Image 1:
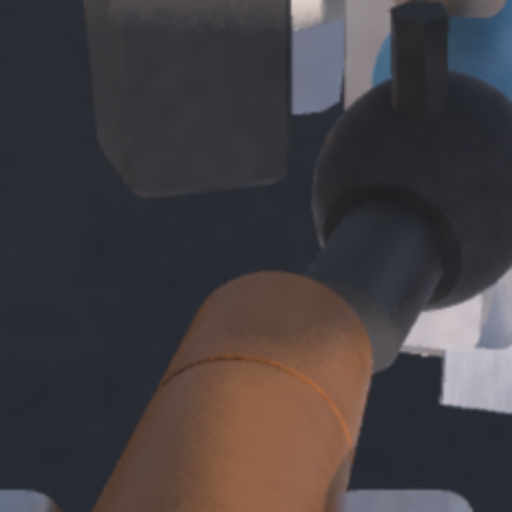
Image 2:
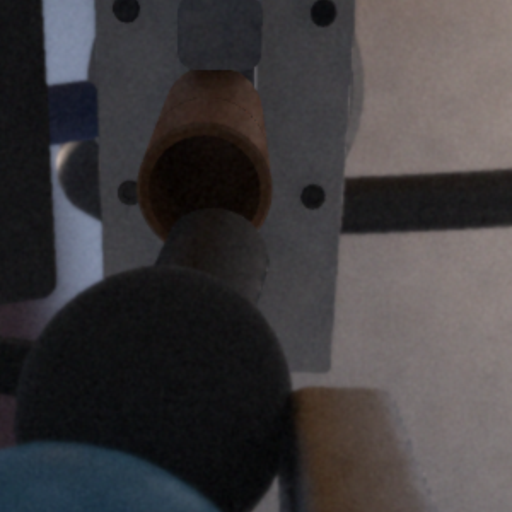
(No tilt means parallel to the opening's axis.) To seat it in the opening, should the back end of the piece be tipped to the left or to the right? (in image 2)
right
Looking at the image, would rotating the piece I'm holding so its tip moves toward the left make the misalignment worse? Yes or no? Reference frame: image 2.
No
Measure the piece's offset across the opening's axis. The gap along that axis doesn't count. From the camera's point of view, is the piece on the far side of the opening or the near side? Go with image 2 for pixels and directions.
The far side
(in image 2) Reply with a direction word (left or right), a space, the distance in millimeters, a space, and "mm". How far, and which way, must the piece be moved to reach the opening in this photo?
left 2 mm
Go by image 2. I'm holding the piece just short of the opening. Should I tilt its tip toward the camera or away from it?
Away from the camera.
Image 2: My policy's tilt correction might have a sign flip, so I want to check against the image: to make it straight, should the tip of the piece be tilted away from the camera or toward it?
The tip should be tilted away from the camera.
